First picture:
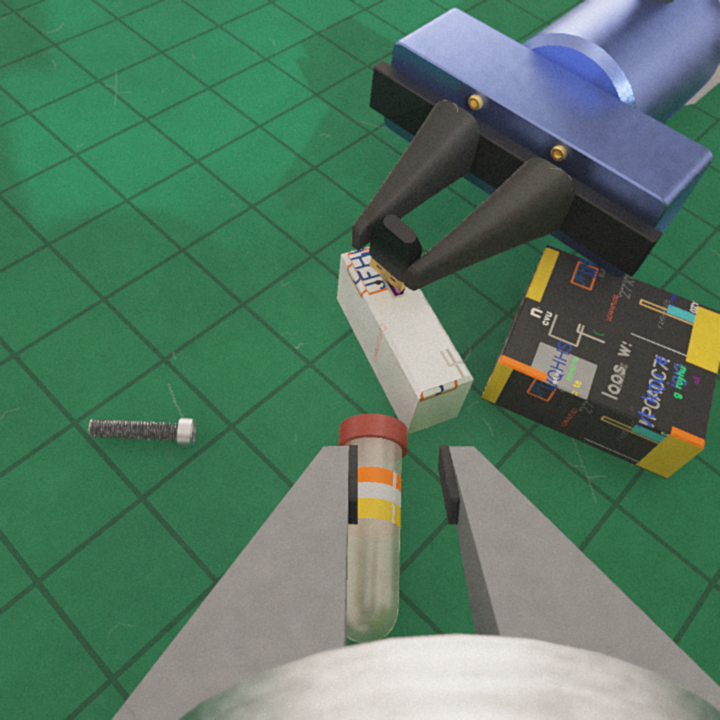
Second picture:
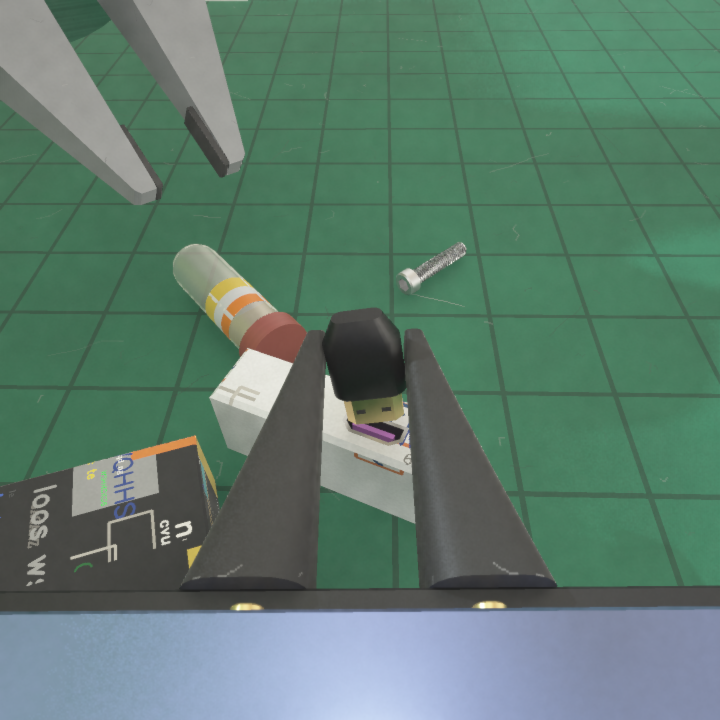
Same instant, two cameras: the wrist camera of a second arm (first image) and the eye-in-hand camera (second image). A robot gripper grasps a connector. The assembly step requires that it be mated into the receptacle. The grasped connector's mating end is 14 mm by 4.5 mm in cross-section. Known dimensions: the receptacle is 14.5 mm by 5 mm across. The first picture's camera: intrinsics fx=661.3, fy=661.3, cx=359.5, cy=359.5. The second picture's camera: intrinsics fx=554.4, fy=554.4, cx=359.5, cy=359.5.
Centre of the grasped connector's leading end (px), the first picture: (389, 274)
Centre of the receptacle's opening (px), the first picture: (392, 278)
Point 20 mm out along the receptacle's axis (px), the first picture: (400, 238)
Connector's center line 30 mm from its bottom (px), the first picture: (399, 229)
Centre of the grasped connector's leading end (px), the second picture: (376, 416)
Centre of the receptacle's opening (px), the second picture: (373, 427)
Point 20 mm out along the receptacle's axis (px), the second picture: (373, 377)
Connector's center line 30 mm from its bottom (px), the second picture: (356, 317)
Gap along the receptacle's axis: 2.7 mm
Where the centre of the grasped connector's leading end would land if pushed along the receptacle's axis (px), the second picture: (376, 423)
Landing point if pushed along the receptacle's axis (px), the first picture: (388, 279)
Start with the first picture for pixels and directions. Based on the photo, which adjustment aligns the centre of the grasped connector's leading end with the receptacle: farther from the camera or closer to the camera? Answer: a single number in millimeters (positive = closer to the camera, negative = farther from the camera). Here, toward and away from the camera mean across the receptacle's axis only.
-0.9
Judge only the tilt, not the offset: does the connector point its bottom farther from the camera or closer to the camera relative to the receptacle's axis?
Farther
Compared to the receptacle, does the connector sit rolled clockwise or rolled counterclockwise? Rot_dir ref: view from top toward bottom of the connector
Counterclockwise
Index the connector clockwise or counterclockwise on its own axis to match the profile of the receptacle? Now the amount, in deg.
Clockwise, 24.2°
